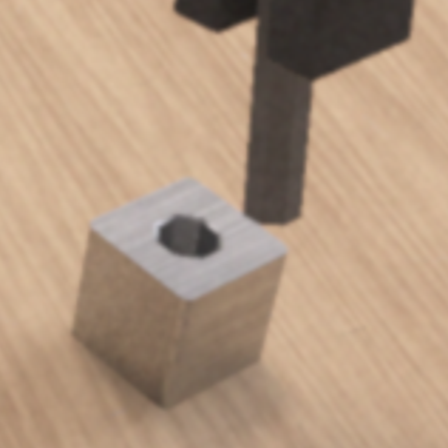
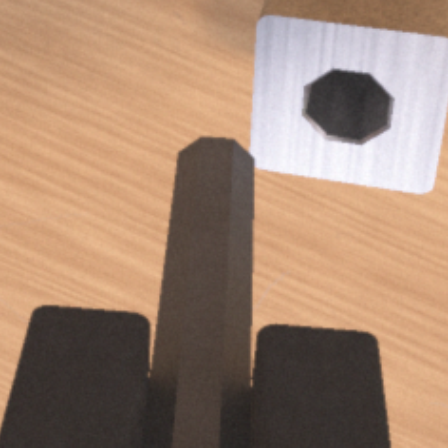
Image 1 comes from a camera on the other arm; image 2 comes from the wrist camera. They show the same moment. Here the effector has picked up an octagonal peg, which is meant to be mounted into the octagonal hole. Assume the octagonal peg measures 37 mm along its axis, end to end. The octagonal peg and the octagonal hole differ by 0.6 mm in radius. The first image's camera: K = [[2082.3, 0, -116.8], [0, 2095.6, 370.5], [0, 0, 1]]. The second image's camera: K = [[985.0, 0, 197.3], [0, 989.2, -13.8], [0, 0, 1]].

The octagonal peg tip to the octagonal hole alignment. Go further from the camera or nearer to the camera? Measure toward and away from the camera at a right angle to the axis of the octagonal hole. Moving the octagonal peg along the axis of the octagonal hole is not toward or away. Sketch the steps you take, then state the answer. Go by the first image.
The first image: tip at (272, 210), octagonal hole at (188, 236)
The second image: tip at (215, 167), octagonal hole at (347, 107)
Let g be the gap along the axis, d the offset away from the first image's camera, and s the offset to the right in the first image
s ≈ 10.6 mm
In the first image it looks 5.7 mm out along the axis: 0.8 g + 0.6 d - 0.01 s = 5.7
In the second image it looks -12.6 mm across the axis (right is positive): 0.62 d - 0.78 s = -12.6
Solving: g = 12.5 mm, d = -7.0 mm
Answer: further

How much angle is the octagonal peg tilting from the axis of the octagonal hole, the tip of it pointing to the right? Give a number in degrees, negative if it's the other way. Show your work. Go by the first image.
Tip at (272, 210)
20 mm back along its center line: (282, 81)
If it were straight, that would be at (301, 90)
The difference has a component of 20.0 px to the left
At about 7.6 px/mm, that's 20.0 / 7.6 = 2.6 mm
Its tail end leans asin(2.6 / 20) = 7° that way, so its tip points to the right
Answer: 7

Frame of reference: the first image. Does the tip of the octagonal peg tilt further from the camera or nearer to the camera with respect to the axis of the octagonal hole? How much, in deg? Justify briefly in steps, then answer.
Tip at (272, 210)
20 mm back along its center line: (282, 81)
If it were straight, that would be at (301, 90)
The difference has a component of 6.2 px further from the camera
At about 4.08 px/mm, that's 6.2 / 4.08 = 1.5 mm
Its tail end leans asin(1.5 / 20) = 4° that way, so its tip points nearer to the camera
Answer: 4 degrees nearer
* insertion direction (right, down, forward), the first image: [-0.07, 0.74, 0.66]
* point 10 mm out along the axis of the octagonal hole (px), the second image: (339, 164)
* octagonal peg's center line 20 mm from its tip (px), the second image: (204, 315)
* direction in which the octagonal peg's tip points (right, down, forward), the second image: [0.06, -0.48, 0.87]
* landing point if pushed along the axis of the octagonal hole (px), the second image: (236, 98)
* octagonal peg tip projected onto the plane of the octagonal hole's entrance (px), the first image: (255, 280)
